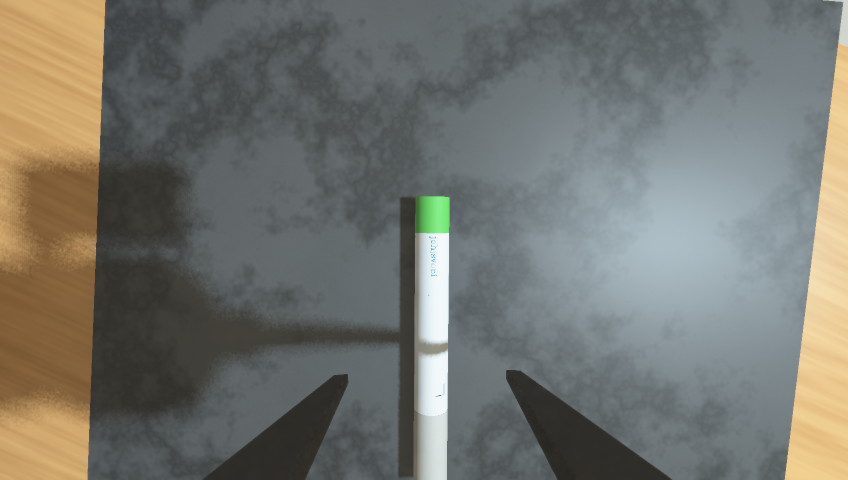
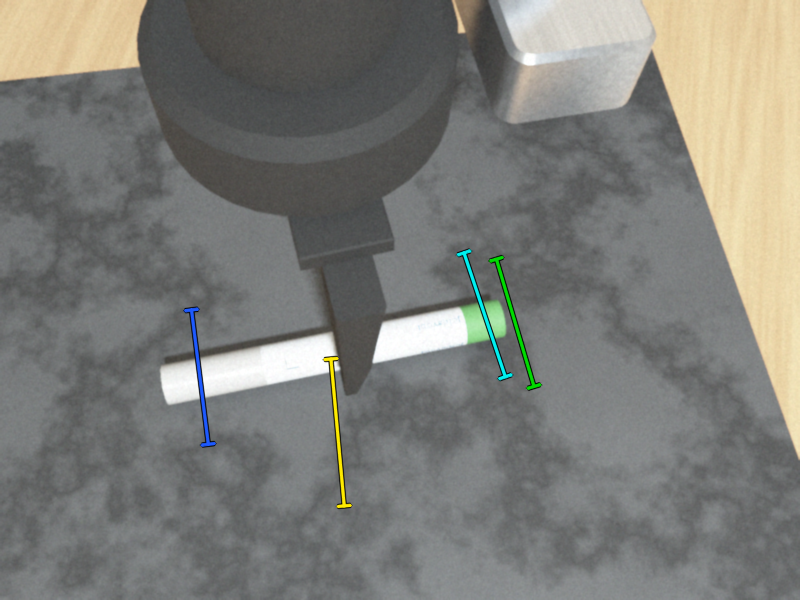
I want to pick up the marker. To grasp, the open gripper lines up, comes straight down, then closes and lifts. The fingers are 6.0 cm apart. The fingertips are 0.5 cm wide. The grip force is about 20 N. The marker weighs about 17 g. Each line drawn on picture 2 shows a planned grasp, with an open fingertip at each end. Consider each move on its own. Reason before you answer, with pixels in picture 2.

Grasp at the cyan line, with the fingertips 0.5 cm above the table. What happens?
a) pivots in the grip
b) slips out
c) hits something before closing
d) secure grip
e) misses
Open fingertips: (464, 252) and (505, 376)
Way in: clear.
The fingers overlap it by 1.1 cm from their tips.
Width at the pads: 1.5 cm
Once gripped, the pads press on it head-on.
Weight: about 17 g
Center of mass: (335, 350), 6.5 cm horizontally from the middle of where it's gripped
The pads can hold that.
Answer: d

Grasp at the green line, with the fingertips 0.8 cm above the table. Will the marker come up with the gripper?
Open fingertips: (496, 259) and (534, 386)
Way in: clear.
Between the pads: nothing. They close 0.3 cm to the side of it.
Answer: No.

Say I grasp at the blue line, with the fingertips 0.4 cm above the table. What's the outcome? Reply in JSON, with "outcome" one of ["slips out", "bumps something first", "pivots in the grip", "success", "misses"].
Open fingertips: (191, 309) and (208, 444)
Way in: clear.
The fingers overlap it by 1.2 cm from their tips.
Width at the pads: 1.5 cm
Once gripped, the pads press on it head-on.
Weight: about 17 g
Center of mass: (335, 350), 5.7 cm horizontally from the middle of where it's gripped
The pads can hold that.
Answer: {"outcome": "success"}
